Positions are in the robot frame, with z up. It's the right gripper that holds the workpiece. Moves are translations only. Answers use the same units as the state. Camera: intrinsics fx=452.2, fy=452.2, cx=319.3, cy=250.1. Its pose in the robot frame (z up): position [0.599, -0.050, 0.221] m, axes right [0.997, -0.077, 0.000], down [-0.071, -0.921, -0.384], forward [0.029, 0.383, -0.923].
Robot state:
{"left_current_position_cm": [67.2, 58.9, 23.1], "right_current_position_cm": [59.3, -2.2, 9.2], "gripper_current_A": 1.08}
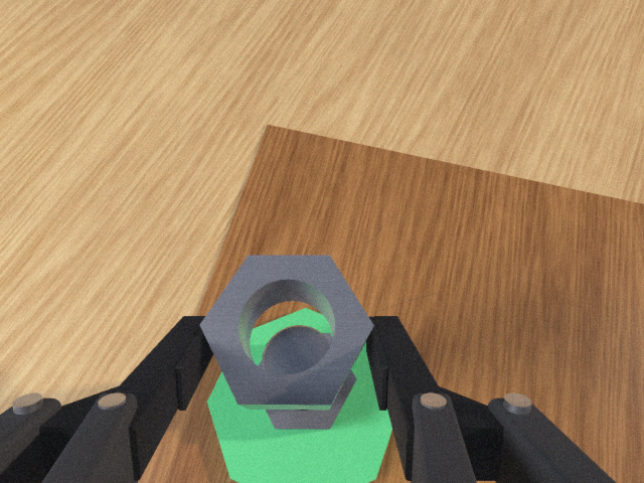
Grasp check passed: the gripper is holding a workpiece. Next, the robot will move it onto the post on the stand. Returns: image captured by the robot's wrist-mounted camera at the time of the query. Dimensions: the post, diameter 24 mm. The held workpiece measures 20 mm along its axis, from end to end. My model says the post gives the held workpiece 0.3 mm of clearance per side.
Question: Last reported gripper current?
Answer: 1.08 A
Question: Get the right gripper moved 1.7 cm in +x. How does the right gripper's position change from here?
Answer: [1.7, 0.0, 0.0]
